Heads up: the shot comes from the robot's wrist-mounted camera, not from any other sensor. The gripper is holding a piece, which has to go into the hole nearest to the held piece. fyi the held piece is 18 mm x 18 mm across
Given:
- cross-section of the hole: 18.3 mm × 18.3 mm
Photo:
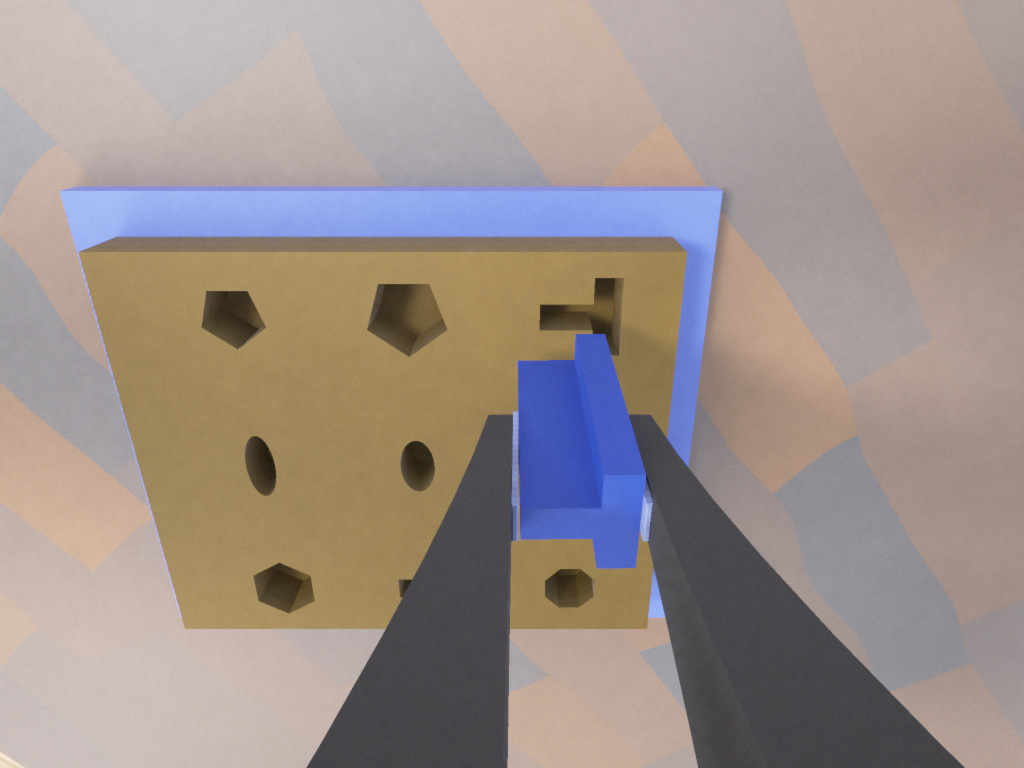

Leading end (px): (560, 372)
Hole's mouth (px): (580, 317)
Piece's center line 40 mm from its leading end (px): (575, 489)
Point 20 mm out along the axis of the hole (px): (588, 351)
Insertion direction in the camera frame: [0.00, -0.42, 0.91]
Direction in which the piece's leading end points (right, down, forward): [-0.01, -0.49, 0.87]
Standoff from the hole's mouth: 12.0 mm
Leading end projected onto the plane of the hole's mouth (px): (557, 351)
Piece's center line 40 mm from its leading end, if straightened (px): (573, 474)
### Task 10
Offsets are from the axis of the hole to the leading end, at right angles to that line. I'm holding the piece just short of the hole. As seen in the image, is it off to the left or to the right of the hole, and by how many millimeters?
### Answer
To the left, 6.6 mm
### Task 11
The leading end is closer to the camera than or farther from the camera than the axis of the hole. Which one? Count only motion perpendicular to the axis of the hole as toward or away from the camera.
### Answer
Farther
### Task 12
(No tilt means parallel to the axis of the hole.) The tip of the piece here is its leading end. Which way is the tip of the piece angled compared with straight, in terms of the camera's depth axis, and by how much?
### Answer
Toward the camera, 4.1°
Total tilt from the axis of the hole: 4.1°
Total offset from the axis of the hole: 9.6 mm
